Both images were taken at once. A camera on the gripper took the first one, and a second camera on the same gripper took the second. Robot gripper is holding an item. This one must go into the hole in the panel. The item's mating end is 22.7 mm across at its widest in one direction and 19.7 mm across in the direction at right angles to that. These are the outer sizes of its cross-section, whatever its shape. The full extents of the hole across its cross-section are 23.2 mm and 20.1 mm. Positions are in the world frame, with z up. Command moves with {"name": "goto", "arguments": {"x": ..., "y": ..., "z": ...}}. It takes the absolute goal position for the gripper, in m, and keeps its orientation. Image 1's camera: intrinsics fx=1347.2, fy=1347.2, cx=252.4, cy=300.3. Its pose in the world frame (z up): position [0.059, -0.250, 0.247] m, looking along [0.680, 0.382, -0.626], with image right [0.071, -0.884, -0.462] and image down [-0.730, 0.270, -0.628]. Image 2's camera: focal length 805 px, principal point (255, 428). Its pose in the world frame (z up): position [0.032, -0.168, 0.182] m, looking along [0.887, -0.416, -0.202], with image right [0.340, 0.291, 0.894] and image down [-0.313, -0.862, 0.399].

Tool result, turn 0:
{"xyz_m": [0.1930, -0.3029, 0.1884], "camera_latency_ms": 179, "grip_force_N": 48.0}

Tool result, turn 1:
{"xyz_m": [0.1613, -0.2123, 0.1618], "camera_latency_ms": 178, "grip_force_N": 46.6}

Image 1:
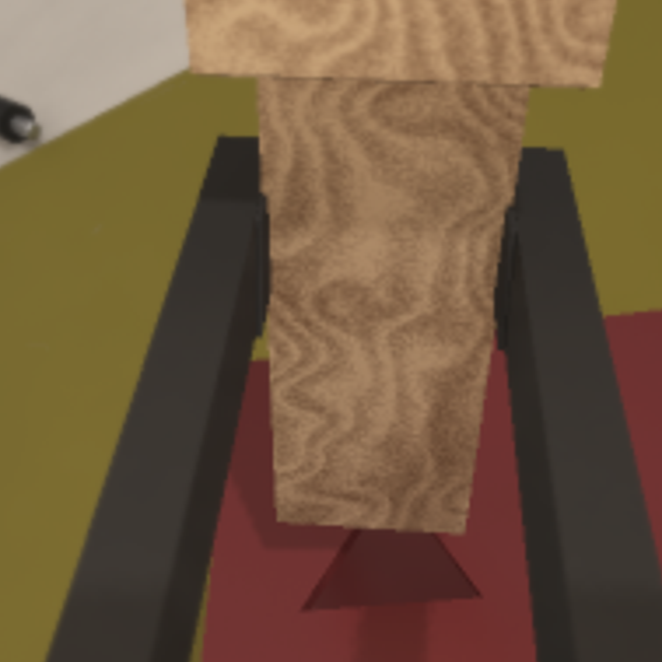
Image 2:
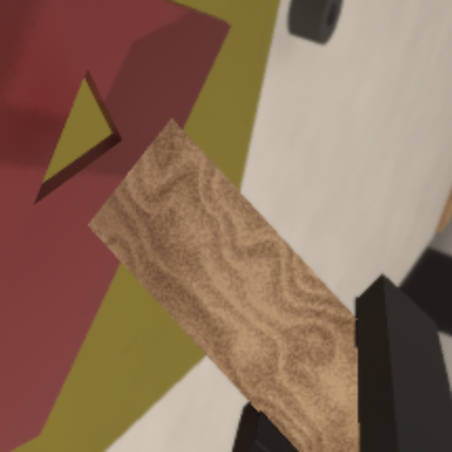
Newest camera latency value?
178 ms
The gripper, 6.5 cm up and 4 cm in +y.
{"name": "goto", "arguments": {"x": 0.1613, "y": -0.1723, "z": 0.2268}}
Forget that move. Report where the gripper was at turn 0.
[0.1930, -0.3029, 0.1884]
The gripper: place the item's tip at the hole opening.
{"name": "goto", "arguments": {"x": 0.1572, "y": -0.2101, "z": 0.1513}}
